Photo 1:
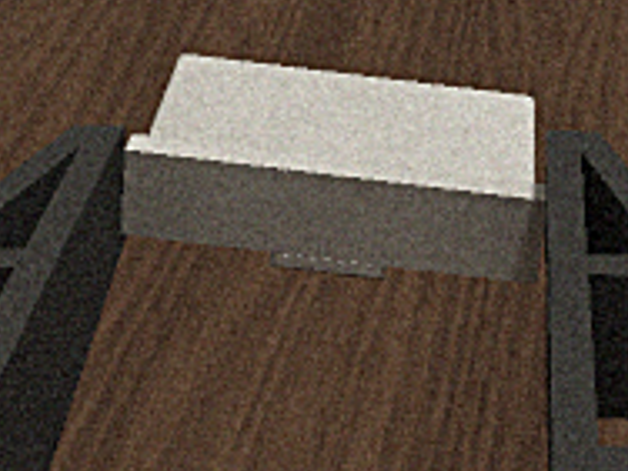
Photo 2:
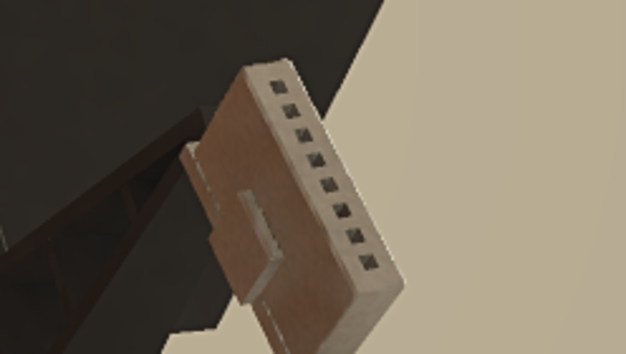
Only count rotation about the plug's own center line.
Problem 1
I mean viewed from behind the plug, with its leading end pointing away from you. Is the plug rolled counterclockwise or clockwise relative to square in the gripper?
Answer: clockwise
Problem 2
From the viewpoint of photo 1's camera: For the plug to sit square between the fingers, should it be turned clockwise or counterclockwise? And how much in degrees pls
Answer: counterclockwise, 7.0°
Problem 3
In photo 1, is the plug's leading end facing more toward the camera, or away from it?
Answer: away
